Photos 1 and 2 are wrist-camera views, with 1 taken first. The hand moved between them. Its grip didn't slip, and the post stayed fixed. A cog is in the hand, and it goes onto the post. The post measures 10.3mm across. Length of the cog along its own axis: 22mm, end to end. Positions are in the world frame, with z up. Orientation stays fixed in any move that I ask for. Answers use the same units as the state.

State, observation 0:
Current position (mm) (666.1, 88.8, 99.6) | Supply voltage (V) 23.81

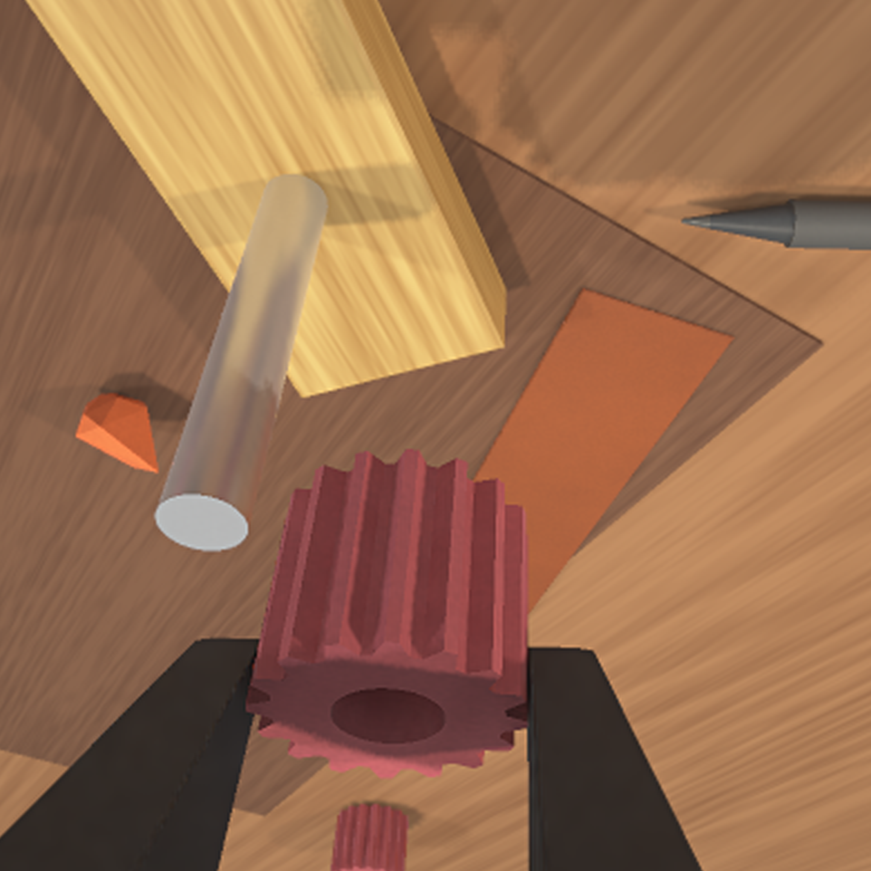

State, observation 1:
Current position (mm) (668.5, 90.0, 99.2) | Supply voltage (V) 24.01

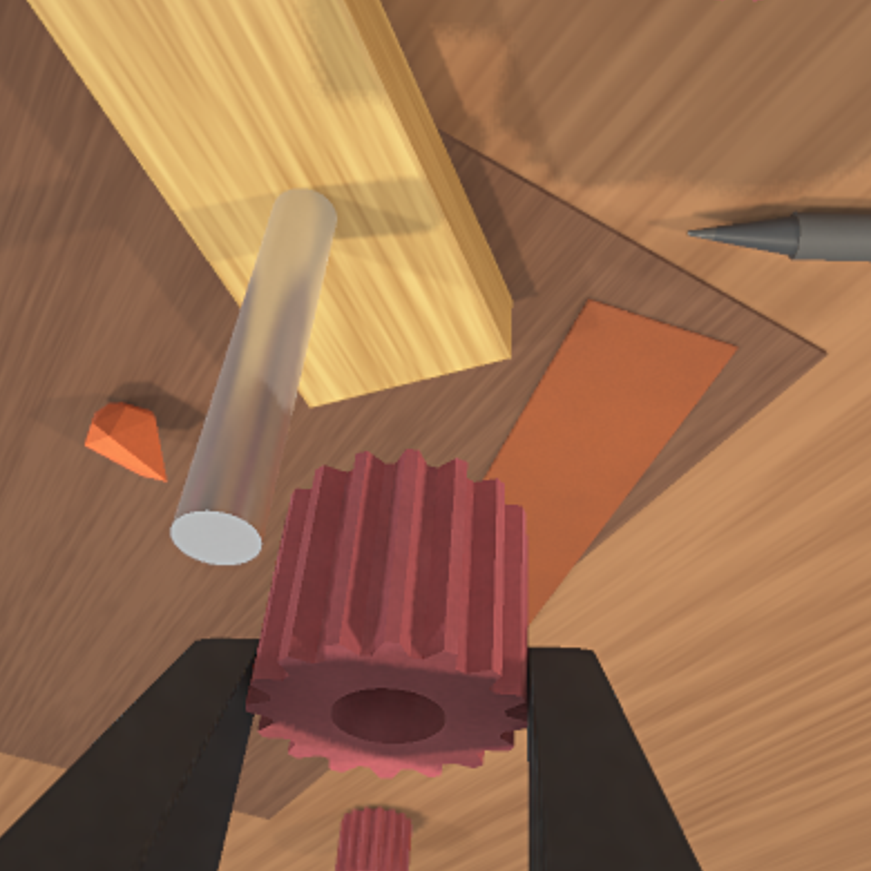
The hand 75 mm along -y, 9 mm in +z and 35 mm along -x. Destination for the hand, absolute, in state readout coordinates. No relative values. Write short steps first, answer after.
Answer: Now at (668.5, 90.0, 99.2)
Move by (-35.0, -75.0, 9.0)
x: 668.5 - 35.0 = 633.5
y: 90.0 - 75.0 = 15.0
z: 99.2 + 9.0 = 108.2
=> (633.5, 15.0, 108.2)
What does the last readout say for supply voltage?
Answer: 24.01 V
